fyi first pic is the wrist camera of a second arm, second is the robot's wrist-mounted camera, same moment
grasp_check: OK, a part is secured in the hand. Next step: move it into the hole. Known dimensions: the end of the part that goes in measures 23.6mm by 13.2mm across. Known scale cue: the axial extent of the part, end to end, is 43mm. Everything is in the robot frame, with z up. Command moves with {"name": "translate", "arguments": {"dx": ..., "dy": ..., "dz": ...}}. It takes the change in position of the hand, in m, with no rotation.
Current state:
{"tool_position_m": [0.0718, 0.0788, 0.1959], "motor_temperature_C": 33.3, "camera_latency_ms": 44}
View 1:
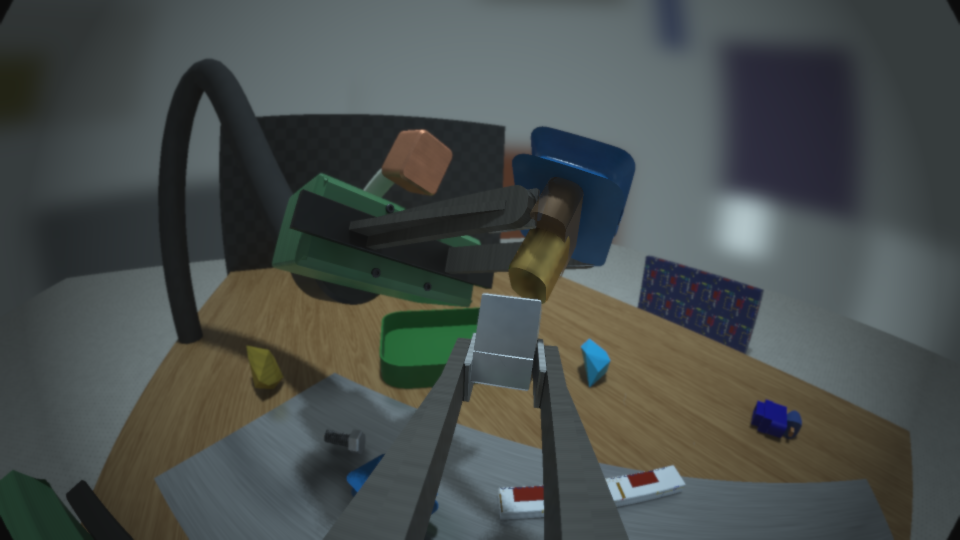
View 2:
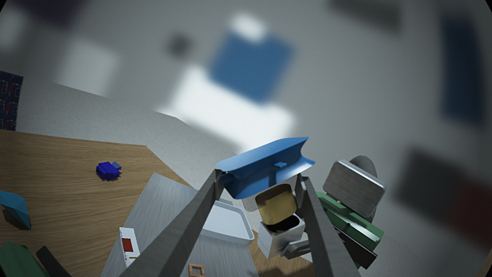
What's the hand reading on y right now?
0.0788 m
